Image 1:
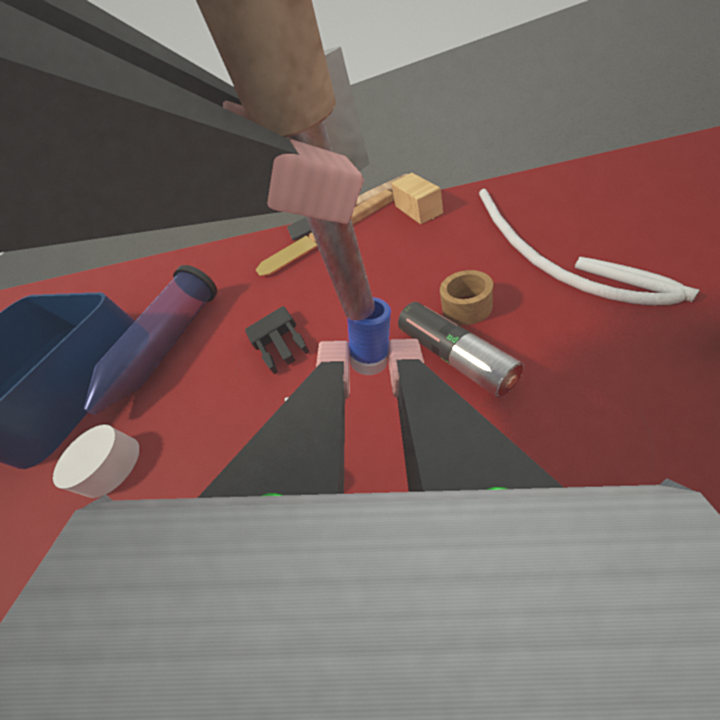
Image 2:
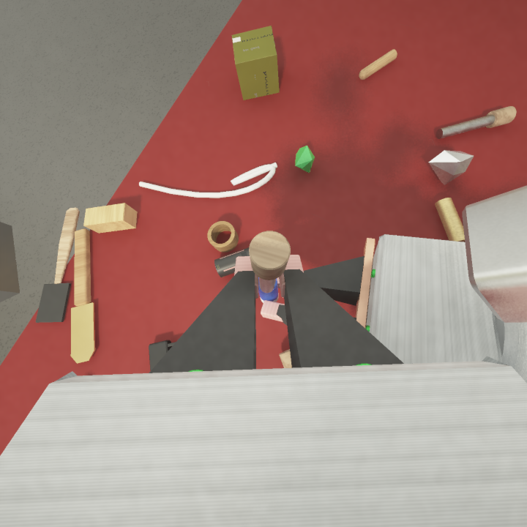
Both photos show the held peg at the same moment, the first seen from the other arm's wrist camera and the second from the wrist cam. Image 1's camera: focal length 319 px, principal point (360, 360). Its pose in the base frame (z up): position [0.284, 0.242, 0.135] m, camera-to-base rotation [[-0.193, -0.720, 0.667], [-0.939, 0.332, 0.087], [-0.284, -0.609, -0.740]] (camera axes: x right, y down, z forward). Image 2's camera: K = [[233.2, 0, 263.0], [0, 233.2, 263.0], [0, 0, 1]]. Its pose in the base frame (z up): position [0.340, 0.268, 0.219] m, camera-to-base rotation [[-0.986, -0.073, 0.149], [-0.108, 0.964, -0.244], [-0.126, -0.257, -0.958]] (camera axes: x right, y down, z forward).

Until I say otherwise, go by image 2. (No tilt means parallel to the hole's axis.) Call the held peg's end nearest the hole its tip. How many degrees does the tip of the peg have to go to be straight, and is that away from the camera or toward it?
15°, toward the camera
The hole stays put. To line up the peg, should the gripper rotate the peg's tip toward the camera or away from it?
Rotate the tip 15° toward the camera.
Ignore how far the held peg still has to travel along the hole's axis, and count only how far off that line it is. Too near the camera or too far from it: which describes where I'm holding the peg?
Too near the camera.
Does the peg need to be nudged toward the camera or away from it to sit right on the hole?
Away from it
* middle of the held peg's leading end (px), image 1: (359, 308)
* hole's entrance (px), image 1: (368, 309)
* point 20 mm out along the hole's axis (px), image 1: (369, 248)
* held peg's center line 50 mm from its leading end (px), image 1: (294, 114)
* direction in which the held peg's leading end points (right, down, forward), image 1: [0.22, 0.53, 0.82]
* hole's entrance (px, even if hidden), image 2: (266, 282)
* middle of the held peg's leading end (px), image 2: (267, 285)
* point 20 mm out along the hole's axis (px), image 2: (264, 266)
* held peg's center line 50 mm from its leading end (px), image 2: (268, 263)
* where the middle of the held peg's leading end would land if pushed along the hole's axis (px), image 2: (267, 286)
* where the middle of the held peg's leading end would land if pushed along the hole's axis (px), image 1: (359, 312)
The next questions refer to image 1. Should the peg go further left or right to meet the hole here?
right
